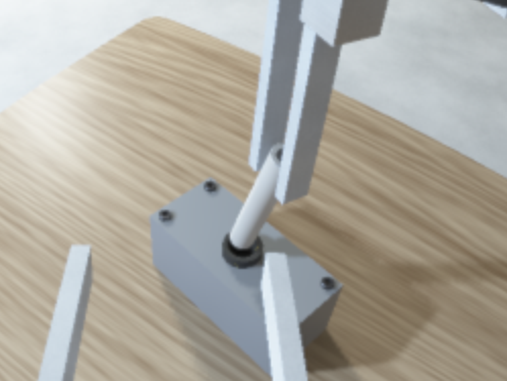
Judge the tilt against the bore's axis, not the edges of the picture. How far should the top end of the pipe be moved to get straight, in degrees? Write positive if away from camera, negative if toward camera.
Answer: +13°
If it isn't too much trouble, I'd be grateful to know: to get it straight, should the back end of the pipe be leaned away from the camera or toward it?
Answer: Away
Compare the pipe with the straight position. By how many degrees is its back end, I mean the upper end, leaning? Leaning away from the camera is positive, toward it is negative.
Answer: -13°
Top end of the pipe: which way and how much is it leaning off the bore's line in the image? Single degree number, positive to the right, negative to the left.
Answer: 10°
